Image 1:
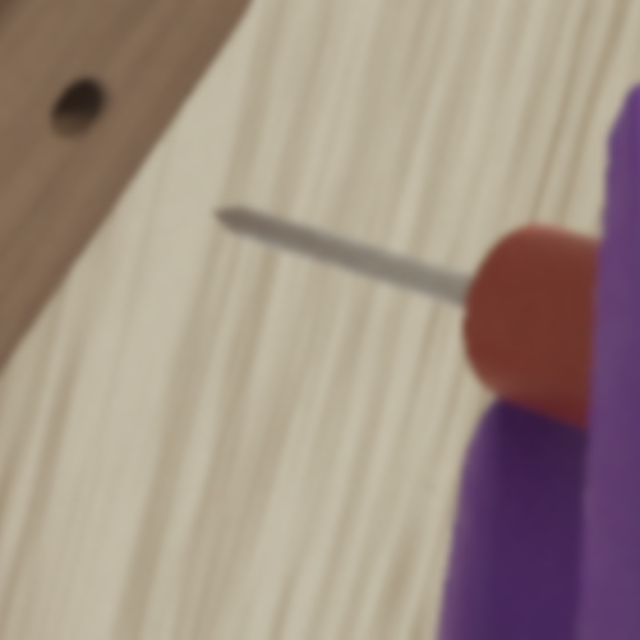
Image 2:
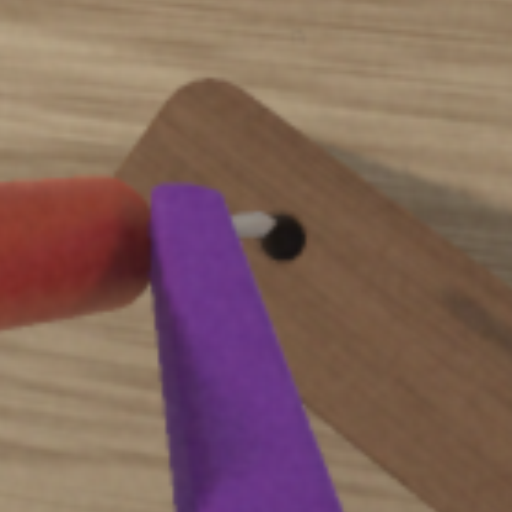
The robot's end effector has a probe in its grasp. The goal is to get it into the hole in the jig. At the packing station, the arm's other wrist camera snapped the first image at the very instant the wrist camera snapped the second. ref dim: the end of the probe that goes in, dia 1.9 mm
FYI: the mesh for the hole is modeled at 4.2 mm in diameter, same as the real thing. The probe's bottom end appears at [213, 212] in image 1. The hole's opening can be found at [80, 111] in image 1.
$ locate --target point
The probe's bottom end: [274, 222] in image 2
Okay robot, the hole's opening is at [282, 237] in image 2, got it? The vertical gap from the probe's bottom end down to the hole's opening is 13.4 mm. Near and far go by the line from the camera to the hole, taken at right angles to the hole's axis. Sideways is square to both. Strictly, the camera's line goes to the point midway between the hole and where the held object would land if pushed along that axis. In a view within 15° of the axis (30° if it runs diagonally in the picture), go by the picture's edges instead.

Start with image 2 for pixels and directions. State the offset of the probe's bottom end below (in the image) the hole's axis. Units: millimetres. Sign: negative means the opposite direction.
-0.3
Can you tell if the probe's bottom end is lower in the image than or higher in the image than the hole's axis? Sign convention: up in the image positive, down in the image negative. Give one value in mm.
0.3
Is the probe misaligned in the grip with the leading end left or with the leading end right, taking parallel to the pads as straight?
right
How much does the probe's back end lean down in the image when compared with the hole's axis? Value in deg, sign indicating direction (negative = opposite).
6.6
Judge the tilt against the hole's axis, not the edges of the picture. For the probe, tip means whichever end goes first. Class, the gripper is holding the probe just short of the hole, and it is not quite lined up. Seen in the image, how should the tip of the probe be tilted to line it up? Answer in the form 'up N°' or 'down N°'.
down 6.6°
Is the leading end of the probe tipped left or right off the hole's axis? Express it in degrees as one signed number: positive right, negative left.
17.3
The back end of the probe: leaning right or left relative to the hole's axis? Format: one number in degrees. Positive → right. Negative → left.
-17.3
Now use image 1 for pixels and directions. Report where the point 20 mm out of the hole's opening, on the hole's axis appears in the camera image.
[281, 248]
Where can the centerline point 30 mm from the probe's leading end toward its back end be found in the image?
[525, 310]
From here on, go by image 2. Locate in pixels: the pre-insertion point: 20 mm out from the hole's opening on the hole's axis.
[253, 219]
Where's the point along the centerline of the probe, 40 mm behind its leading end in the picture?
[32, 251]
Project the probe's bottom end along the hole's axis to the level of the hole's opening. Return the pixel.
[291, 234]
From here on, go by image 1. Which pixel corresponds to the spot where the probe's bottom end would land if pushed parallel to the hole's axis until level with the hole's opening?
[82, 122]
